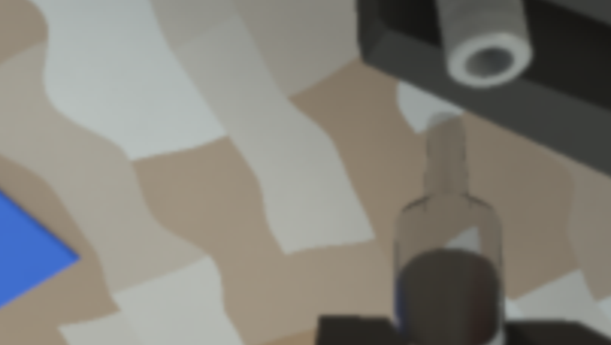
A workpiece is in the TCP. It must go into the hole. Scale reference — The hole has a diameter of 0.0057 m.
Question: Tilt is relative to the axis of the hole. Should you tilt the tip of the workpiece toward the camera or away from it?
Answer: toward

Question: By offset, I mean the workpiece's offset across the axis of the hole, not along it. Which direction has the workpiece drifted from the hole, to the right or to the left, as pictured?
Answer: It has drifted to the left.

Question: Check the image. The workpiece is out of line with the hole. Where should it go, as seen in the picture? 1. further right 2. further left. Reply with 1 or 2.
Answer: 1

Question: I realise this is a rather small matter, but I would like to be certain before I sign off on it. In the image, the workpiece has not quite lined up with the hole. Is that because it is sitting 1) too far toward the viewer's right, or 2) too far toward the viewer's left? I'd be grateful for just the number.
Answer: 2

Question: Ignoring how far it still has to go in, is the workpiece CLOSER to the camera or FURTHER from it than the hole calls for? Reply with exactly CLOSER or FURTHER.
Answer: CLOSER

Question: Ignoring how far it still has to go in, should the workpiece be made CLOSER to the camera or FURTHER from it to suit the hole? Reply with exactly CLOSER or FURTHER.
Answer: FURTHER

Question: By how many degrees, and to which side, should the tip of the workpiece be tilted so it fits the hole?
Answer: 5° to the left

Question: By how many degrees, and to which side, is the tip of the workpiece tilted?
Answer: 5° to the right
